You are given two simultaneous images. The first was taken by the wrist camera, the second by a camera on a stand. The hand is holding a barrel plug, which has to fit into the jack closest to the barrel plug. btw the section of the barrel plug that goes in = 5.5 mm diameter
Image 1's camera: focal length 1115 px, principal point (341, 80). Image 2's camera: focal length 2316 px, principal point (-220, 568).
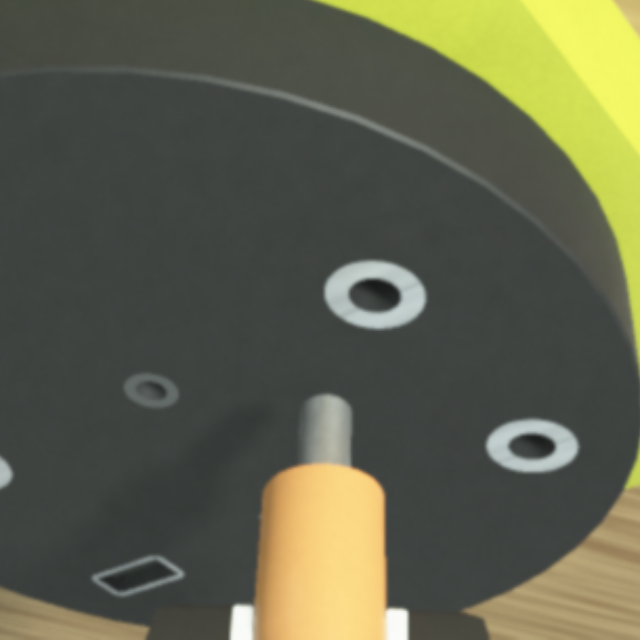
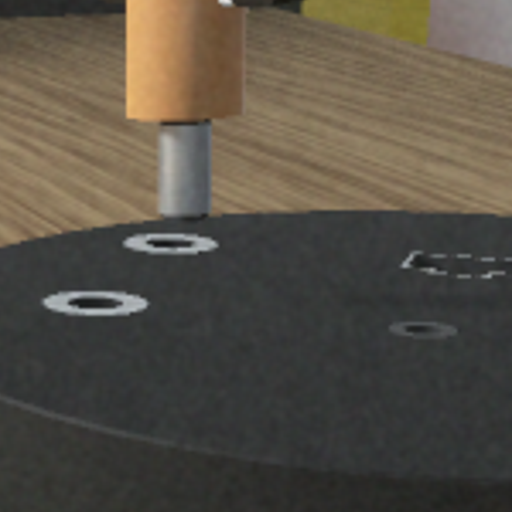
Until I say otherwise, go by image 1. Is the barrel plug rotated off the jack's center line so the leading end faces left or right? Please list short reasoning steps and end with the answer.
Leading end at (325, 404)
20 mm back along its center line: (320, 585)
If it were straight, that would be at (305, 584)
The difference has a component of 15.1 px right
At about 10.53 px/mm, that's 15.1 / 10.53 = 1.4 mm
Its back end leans asin(1.4 / 20) = 4° that way, so its leading end points left
Final answer: Left
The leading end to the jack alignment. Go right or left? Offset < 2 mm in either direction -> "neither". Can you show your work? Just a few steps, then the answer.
Leading end at (325, 404), jack at (374, 295)
Gap along the axis ≈ 9.0 mm
Pushed straight in, it lands at (333, 337)
Its miss has a component of 37.2 px left
Scale that way ≈ 8.87 px/mm
Offset = 37.2 / 8.87 = 4.2 mm
Final answer: Right
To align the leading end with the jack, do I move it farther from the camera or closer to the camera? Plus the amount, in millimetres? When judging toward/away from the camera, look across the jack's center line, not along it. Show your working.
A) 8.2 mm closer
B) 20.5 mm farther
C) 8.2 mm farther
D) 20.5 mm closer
Image 1: leading end at (325, 404), jack at (374, 295)
Image 2: leading end at (185, 219), jack at (95, 303)
Let g be the gap along the axis, d the offset away from image 1's camera, and s the offset to the right in image 1
s ≈ -4.2 mm
In image 1 it looks 12.0 mm out along the axis: 0.77 g + 0.64 d + 0.01 s = 12.0
In image 2 it looks 9.1 mm across the axis (right is positive): 0.82 d - 0.57 s = 9.1
Solving: g = 8.8 mm, d = 8.2 mm
Final answer: A
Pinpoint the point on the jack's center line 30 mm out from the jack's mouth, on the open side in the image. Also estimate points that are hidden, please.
(354, 556)
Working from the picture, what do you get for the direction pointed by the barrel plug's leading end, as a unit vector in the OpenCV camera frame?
[0.01, -0.63, 0.77]
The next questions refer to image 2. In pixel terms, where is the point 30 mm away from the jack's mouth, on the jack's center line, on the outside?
(105, 18)
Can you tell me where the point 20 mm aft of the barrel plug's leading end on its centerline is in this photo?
(186, 26)
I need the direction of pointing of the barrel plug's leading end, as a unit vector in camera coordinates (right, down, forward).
[0.04, 0.96, 0.28]
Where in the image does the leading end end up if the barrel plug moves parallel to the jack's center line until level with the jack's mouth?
(181, 302)
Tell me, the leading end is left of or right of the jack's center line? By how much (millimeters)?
Right, 9.0 mm
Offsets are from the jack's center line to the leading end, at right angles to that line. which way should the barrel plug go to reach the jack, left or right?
left
